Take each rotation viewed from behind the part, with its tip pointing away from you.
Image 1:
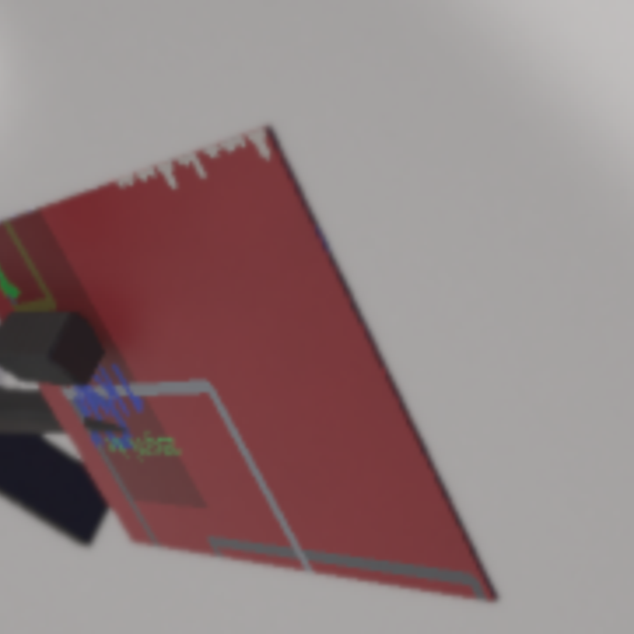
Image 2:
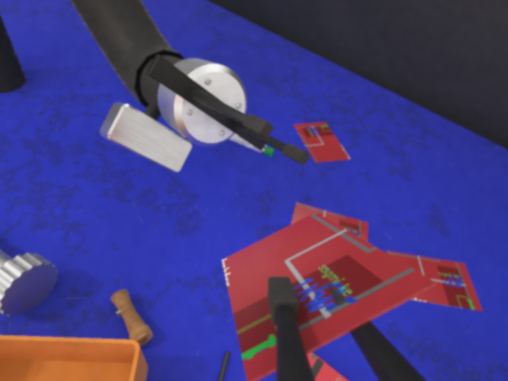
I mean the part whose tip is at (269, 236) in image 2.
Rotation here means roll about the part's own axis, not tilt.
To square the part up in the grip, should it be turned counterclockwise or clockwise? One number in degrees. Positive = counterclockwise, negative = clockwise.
-27
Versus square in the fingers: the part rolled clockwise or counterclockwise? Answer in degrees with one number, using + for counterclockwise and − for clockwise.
27
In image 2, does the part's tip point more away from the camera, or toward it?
away
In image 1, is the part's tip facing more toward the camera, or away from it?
toward
